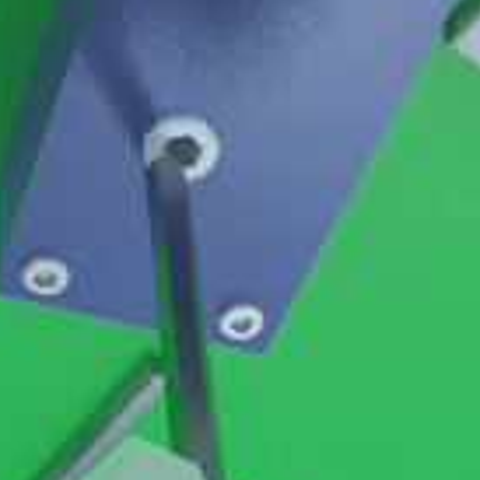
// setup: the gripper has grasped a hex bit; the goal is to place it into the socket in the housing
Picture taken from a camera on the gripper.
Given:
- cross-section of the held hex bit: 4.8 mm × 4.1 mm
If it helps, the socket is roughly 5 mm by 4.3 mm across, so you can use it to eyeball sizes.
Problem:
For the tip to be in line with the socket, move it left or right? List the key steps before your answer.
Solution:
Tip at (164, 171), socket at (181, 152)
Gap along the axis ≈ 0.7 mm
Pushed straight in, it lands at (164, 168)
Its miss has a component of 19.2 px left
Scale that way ≈ 8.79 px/mm
Offset = 19.2 / 8.79 = 2.2 mm
Answer: right
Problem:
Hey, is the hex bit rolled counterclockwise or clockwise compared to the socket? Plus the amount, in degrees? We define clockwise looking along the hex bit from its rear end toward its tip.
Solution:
16° clockwise
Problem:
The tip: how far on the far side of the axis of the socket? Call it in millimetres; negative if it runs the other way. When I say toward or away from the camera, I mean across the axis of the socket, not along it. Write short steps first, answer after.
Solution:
Tip at (164, 171), socket at (181, 152)
Gap along the axis ≈ 0.7 mm
Pushed straight in, it lands at (164, 168)
Its miss has a component of 13.1 px away from the camera
Scale that way ≈ 7.34 px/mm
Offset = 13.1 / 7.34 = 1.8 mm
Answer: 1.8
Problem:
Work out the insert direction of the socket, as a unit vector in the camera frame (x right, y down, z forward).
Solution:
[-0.10, -0.73, 0.68]
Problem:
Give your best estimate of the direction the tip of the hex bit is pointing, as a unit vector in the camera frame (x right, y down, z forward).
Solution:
[-0.10, -0.73, 0.68]
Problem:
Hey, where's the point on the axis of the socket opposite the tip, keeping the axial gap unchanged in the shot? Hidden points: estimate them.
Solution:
(182, 156)
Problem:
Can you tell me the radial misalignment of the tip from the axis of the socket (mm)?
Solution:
2.8
